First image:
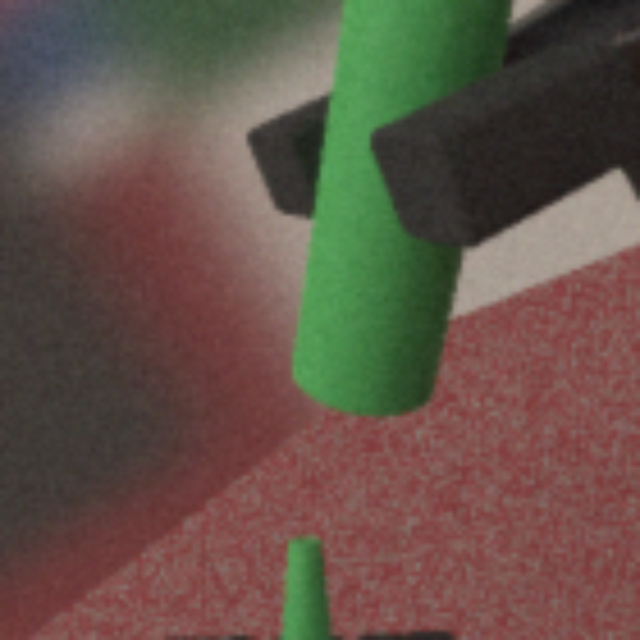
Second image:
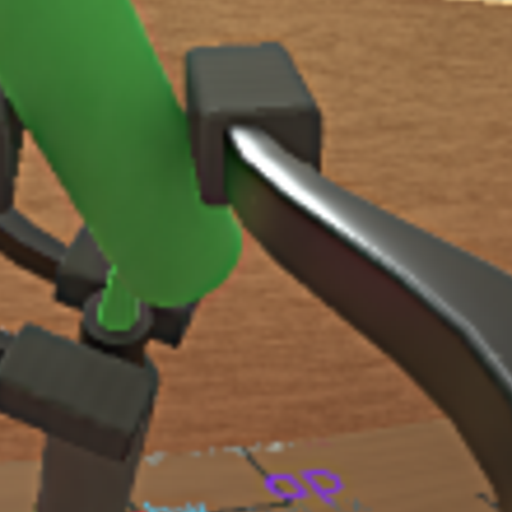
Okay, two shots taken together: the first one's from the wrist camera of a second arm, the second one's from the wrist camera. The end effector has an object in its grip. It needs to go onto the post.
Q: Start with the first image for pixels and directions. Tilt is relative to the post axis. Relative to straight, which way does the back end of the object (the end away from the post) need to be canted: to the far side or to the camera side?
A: Far side
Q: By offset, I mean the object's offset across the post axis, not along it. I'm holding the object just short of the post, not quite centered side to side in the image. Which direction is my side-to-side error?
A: Rightward.
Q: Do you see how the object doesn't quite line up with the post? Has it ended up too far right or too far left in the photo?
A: It's ended up too far right.
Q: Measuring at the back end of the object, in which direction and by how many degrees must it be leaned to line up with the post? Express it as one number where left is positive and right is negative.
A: +9°
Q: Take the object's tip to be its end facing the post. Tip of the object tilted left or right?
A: Left
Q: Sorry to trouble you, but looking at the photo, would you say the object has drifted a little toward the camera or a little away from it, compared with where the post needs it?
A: away
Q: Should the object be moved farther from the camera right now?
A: No
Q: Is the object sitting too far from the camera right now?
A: Yes
